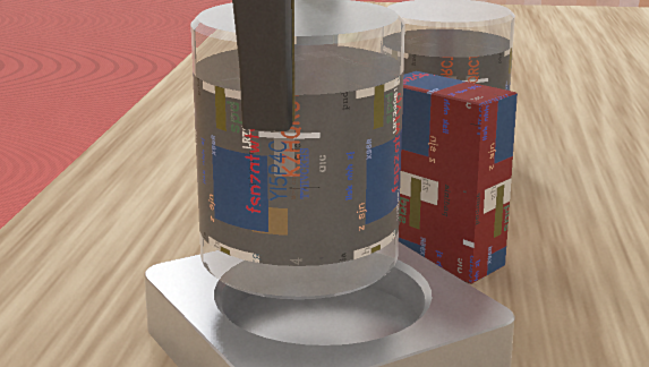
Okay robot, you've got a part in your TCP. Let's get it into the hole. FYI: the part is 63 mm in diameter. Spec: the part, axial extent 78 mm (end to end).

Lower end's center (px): (299, 256)
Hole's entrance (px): (322, 290)
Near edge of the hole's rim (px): (323, 341)
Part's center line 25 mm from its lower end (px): (298, 184)
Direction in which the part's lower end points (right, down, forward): [0.01, 0.94, 0.33]
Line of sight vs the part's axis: 65 degrees
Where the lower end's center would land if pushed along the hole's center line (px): (299, 288)

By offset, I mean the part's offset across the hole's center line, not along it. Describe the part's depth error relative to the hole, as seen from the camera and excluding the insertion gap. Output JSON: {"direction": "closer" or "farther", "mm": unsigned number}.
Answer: {"direction": "farther", "mm": 1.5}
